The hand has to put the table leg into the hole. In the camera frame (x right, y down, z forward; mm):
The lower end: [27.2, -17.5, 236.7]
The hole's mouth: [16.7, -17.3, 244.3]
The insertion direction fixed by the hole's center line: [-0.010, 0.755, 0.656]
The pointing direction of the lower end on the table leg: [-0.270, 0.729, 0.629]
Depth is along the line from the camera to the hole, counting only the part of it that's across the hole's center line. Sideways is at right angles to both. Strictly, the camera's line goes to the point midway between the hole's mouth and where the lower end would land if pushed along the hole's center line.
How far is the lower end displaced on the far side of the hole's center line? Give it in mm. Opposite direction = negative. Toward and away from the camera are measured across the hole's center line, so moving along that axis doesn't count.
-4

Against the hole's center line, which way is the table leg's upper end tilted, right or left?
right

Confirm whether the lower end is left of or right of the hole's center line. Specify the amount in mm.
right, 11 mm

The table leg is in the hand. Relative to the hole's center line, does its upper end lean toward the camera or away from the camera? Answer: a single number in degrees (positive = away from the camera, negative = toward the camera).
+2
